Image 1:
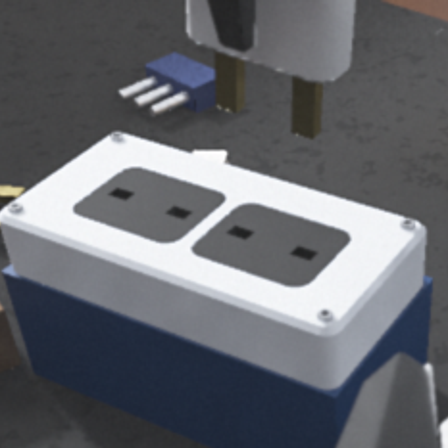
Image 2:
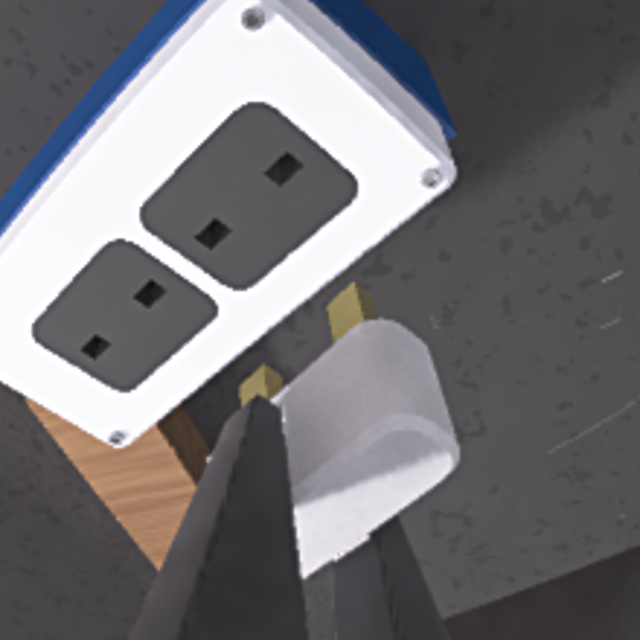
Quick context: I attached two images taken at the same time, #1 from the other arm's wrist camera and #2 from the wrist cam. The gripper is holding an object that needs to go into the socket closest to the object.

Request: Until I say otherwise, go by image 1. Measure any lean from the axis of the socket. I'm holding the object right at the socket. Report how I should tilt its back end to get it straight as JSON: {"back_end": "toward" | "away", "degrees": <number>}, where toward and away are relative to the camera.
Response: {"back_end": "away", "degrees": 3}
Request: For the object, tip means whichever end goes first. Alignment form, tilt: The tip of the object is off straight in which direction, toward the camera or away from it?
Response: The tip is off straight by 3° away from the camera.
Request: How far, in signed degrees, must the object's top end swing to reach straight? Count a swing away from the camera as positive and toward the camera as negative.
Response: +3°
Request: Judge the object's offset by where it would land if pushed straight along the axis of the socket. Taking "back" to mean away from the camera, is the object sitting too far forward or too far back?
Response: too far forward
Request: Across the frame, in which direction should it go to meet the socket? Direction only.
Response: left
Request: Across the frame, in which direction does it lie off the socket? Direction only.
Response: right
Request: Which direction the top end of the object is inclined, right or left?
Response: It is inclined to the right.
